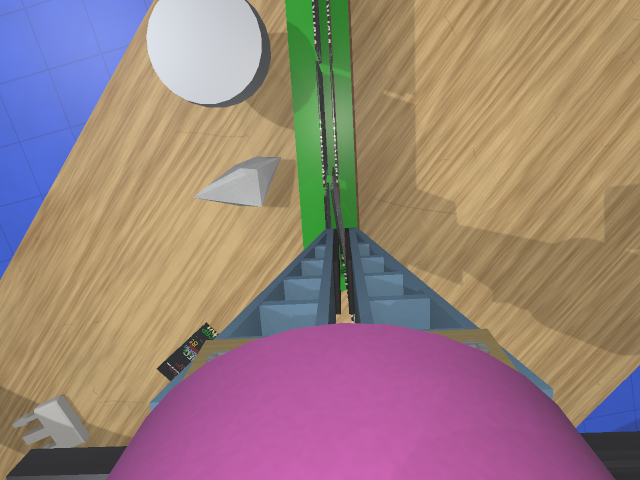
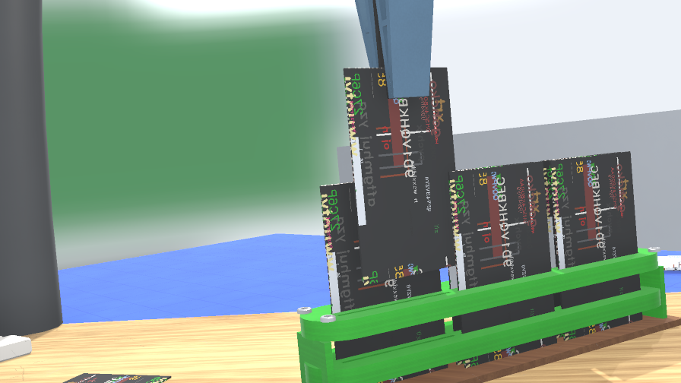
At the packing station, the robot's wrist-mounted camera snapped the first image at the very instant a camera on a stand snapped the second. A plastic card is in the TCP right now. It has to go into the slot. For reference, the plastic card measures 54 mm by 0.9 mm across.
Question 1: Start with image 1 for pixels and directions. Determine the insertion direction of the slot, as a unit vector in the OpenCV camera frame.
[0.04, -0.25, 0.97]
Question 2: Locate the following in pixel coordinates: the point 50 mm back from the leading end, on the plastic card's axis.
(342, 238)
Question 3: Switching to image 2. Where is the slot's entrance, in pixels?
(396, 303)
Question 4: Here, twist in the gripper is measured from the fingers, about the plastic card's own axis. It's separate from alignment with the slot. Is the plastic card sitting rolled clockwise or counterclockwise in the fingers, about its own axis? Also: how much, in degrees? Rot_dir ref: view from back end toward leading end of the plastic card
Counterclockwise, 5.9°
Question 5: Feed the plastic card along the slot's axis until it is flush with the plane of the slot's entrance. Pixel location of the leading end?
(417, 299)
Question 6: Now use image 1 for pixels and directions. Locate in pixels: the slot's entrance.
(340, 228)
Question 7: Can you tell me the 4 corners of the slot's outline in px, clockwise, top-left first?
(336, 182), (339, 182), (344, 272), (340, 272)
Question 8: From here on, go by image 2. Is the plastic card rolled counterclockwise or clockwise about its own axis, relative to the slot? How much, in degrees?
Counterclockwise, 5.9°
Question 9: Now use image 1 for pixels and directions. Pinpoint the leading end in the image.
(341, 215)
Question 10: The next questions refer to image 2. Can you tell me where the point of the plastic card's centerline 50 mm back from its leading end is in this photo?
(405, 154)
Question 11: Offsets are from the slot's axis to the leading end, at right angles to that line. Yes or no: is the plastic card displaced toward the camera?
No
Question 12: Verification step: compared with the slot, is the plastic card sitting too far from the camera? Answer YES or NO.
YES
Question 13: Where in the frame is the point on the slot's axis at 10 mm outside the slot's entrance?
(394, 279)
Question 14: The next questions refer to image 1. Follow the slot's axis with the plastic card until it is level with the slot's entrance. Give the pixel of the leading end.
(340, 211)
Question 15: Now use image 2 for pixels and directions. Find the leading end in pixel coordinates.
(415, 274)
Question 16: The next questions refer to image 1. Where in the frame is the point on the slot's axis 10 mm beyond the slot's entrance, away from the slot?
(340, 233)
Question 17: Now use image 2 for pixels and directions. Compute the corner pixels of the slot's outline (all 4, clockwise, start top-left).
(338, 315), (447, 292), (450, 292), (340, 315)
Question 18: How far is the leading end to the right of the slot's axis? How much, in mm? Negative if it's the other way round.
9.0
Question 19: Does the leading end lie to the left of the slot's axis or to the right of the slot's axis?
Right
